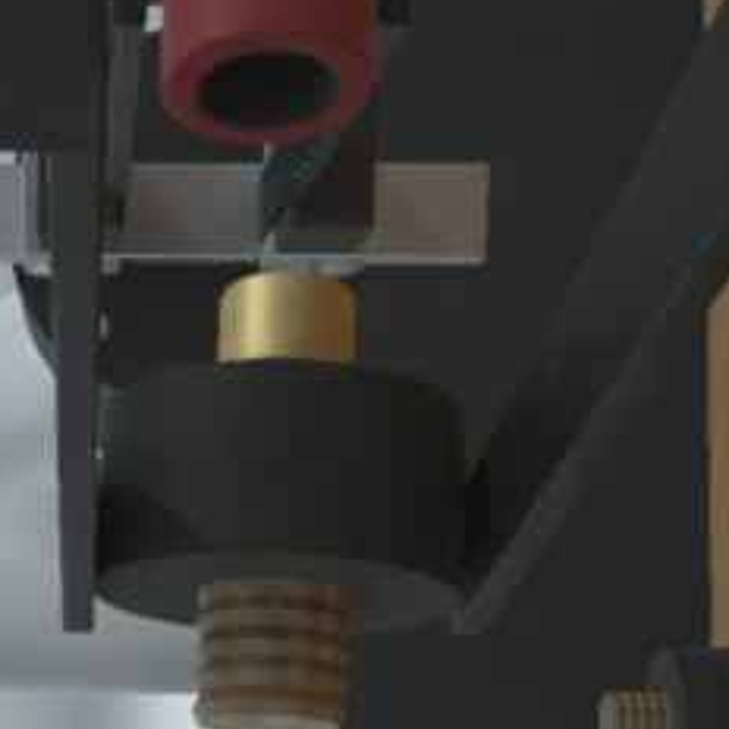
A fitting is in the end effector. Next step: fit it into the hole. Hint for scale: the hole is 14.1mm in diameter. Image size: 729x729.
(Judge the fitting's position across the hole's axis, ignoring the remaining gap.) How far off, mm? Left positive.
-2 mm
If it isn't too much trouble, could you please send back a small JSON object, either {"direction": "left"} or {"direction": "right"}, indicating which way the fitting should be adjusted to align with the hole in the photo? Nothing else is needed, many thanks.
{"direction": "left"}
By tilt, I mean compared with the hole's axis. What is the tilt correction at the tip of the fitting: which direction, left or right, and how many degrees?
Left, 3.3°
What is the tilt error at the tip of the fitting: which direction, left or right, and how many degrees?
Right, 3.3°
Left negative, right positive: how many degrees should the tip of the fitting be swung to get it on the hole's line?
-3.3°
